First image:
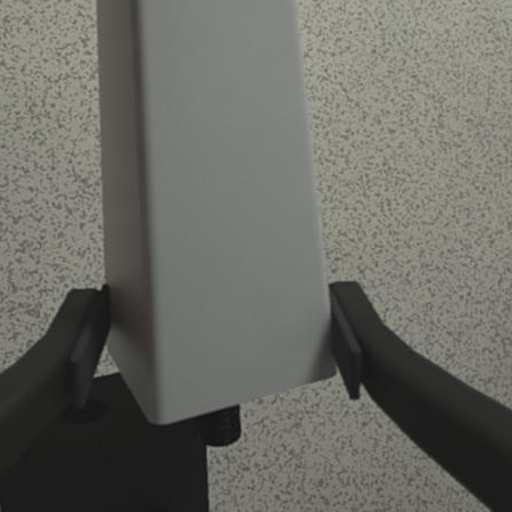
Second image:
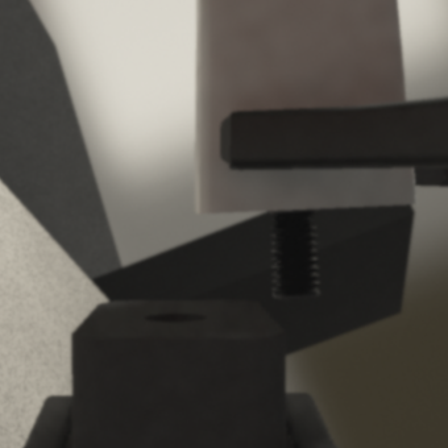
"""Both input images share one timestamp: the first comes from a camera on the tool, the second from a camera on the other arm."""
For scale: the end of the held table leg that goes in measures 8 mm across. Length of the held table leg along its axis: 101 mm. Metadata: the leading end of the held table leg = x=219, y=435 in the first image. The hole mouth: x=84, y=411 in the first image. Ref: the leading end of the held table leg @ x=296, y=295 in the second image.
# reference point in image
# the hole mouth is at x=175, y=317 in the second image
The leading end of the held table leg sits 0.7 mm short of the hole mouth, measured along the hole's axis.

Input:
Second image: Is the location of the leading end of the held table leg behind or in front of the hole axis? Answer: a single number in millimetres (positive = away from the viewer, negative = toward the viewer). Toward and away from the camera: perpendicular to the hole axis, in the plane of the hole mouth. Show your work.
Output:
The second image: leading end at x=296, y=295, hole at x=175, y=317
The first image: leading end at x=219, y=435, hole at x=84, y=411
Let g be the gap along the axis, d the offset away from the second image's camera, and s the offset to the right in the second image
s ≈ 17.9 mm
In the second image it looks 3.4 mm out along the axis: 0.99 g + 0.14 d - 0.01 s = 3.4
In the first image it looks 22.6 mm across the axis (right is positive): 1.0 d + 0.06 s = 22.6
Solving: g = 0.6 mm, d = 21.5 mm
Answer: 21.5
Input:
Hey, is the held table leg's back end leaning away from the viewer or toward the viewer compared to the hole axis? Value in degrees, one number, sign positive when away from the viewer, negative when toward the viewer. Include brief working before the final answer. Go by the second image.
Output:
If it were straight, the held table leg would be seen about 84° from end-on
It's seen about 83° from end-on
Its back end leans 84 - 83 = 1° toward the viewer, so its leading end points away from the viewer
Answer: -1
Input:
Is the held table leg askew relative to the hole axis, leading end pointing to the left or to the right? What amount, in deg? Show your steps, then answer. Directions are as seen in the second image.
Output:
Leading end at x=296, y=295
30 mm back along its center line: x=289, y=110
If it were straight, that would be at x=296, y=111
The difference has a component of 6.9 px to the left
At about 6.24 px/mm, that's 6.9 / 6.24 = 1.1 mm
Its back end leans asin(1.1 / 30) = 2° that way, so its leading end points to the right
Answer: 2 degrees right
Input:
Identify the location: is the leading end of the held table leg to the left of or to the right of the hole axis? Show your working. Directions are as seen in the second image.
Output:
Leading end at x=296, y=295, hole at x=175, y=317
Gap along the axis ≈ 0.7 mm
Pushed straight in, it lands at x=296, y=299
Its miss has a component of 119.6 px to the right
Scale that way ≈ 6.69 px/mm
Offset = 119.6 / 6.69 = 17.9 mm
Answer: Right
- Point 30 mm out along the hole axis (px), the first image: x=72, y=261
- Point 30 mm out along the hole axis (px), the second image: x=173, y=95
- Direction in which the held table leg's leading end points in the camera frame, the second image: [0.05, 1.00, 0.06]
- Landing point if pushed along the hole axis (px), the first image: x=219, y=438
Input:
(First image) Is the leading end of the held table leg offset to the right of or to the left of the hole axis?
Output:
Right
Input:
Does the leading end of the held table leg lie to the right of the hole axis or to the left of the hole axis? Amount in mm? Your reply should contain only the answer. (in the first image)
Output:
24.2 mm right
